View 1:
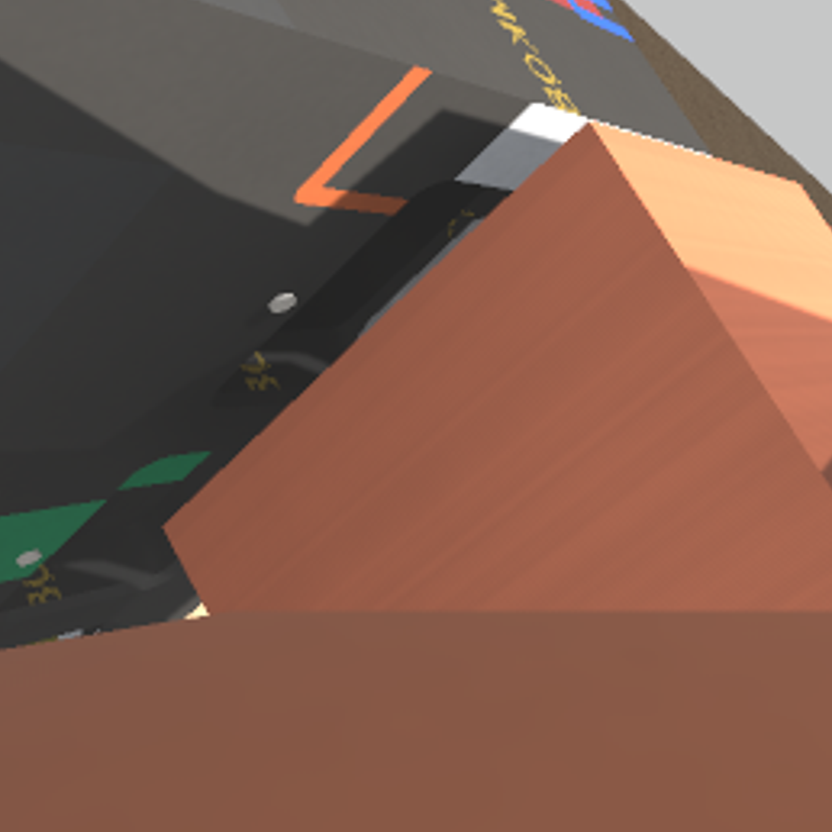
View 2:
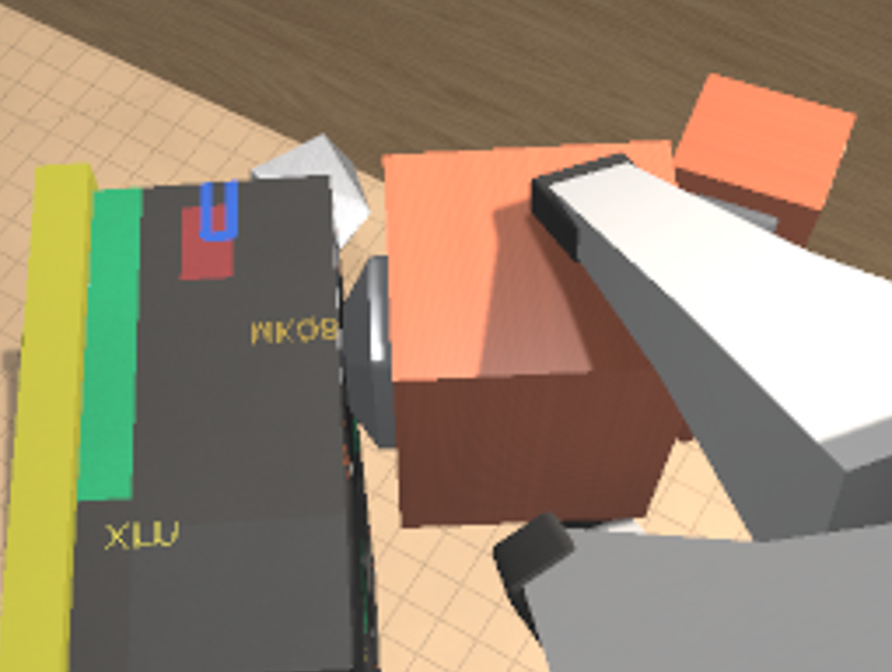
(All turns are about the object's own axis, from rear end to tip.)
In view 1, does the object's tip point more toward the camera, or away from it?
Away
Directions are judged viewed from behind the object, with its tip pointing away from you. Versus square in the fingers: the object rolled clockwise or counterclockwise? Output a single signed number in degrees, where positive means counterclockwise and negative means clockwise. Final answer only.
18
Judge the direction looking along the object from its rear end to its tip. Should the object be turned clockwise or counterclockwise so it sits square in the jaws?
Clockwise
